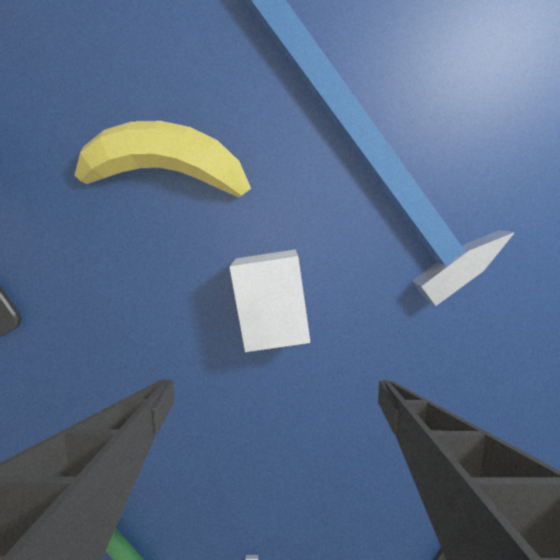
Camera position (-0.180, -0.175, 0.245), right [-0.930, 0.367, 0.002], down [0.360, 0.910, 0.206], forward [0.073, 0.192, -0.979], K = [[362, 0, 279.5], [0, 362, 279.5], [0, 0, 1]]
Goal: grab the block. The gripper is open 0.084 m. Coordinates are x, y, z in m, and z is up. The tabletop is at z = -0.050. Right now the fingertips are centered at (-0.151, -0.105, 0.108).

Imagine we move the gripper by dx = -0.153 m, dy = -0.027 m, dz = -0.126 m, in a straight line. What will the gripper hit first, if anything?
Nothing

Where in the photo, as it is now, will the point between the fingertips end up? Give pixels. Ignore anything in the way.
(465, 195)

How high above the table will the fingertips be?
0.033 m

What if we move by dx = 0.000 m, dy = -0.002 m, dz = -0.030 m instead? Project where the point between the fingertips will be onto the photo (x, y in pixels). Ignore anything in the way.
(275, 356)

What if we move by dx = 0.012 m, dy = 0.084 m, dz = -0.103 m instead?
(304, 422)
